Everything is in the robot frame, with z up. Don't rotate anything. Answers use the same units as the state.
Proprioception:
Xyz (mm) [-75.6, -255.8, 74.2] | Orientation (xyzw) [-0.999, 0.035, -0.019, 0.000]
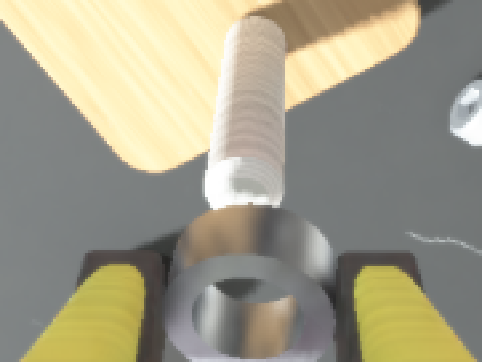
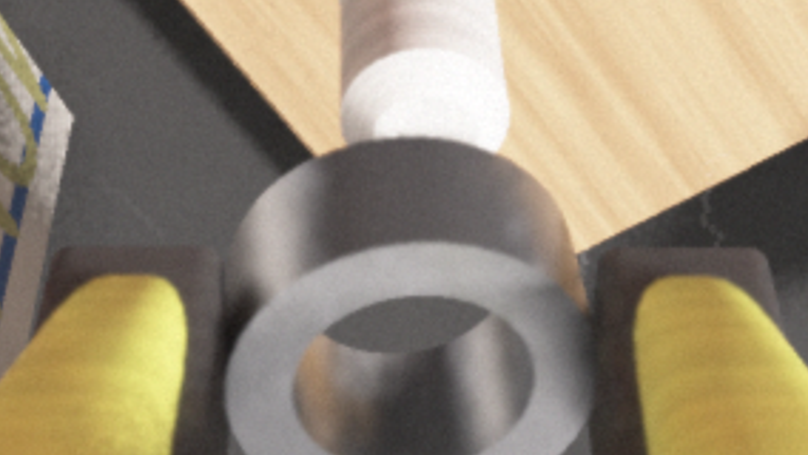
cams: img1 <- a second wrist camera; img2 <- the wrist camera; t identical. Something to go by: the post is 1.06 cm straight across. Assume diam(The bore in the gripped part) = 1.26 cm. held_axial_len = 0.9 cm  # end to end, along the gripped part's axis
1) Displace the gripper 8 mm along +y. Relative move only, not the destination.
[0.0, 8.0, 0.0]
